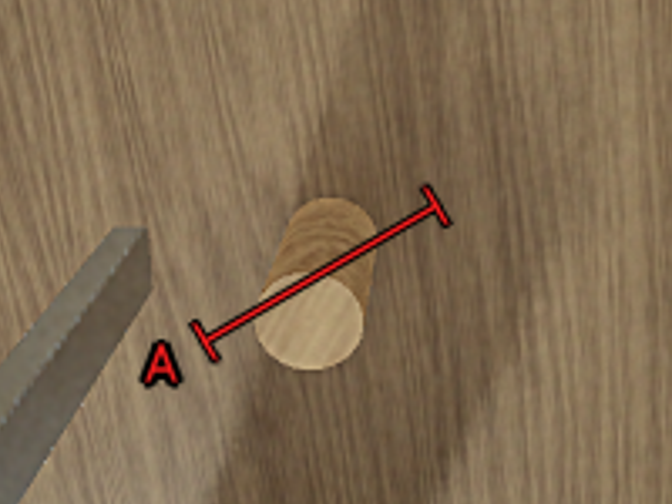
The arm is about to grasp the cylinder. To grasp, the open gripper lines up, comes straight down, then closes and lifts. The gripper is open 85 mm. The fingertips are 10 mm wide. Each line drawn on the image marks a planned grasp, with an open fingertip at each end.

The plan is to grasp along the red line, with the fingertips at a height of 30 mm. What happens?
It's held firmly, and lifts cleanly.
